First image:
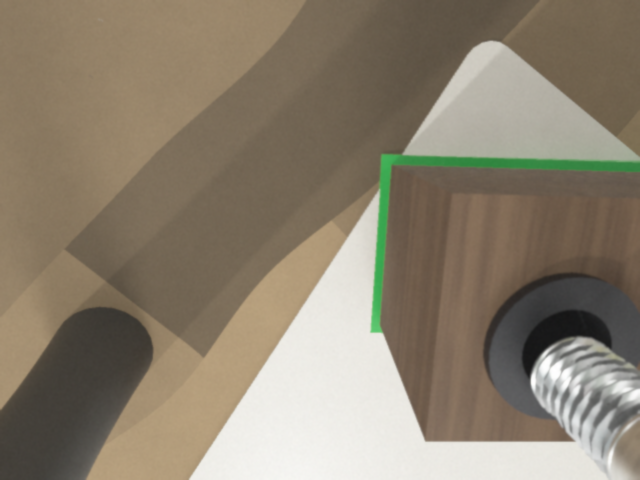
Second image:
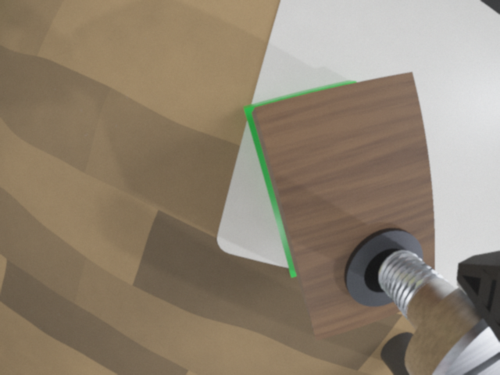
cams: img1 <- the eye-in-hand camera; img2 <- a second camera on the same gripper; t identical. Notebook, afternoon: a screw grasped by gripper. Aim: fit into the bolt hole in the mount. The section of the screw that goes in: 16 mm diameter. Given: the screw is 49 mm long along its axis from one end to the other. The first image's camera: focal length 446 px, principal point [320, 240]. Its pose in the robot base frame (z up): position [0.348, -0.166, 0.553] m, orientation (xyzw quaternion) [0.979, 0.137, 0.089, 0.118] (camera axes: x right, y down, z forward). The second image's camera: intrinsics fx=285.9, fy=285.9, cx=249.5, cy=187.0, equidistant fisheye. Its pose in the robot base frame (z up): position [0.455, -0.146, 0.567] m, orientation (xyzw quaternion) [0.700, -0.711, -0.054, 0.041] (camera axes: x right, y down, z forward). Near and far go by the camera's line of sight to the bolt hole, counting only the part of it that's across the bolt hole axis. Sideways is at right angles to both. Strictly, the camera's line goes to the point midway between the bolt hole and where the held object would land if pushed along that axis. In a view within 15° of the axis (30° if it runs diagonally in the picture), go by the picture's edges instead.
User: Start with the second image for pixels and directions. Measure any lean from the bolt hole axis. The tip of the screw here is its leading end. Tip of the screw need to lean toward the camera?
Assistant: Yes

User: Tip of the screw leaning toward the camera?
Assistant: No

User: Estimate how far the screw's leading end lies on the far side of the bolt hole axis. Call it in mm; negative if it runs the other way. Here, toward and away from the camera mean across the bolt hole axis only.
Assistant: 1.7

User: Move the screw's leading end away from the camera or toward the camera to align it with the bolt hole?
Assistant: toward

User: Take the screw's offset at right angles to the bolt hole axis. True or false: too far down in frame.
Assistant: False

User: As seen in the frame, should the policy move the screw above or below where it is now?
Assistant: Below

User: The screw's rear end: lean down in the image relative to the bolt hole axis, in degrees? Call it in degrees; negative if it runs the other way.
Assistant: -1

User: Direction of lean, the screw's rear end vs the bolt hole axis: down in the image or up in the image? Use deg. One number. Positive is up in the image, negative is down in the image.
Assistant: 1

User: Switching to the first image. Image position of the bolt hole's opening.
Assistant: [566, 351]

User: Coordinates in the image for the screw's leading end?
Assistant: [569, 372]

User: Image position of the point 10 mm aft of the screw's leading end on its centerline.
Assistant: [606, 405]

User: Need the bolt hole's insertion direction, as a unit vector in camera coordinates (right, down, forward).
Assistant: [-0.04, -0.26, 0.97]

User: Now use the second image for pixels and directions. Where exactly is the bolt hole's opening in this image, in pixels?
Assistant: [387, 271]

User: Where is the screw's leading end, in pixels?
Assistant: [397, 270]

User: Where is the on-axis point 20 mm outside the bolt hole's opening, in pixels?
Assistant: [414, 304]

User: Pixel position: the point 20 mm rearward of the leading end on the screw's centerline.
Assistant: [427, 300]

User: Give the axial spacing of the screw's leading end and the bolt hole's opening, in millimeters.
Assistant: 1.7

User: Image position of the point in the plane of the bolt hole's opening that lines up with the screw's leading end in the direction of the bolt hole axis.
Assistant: [395, 268]

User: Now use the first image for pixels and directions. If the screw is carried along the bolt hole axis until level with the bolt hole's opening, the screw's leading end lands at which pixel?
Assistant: [563, 367]
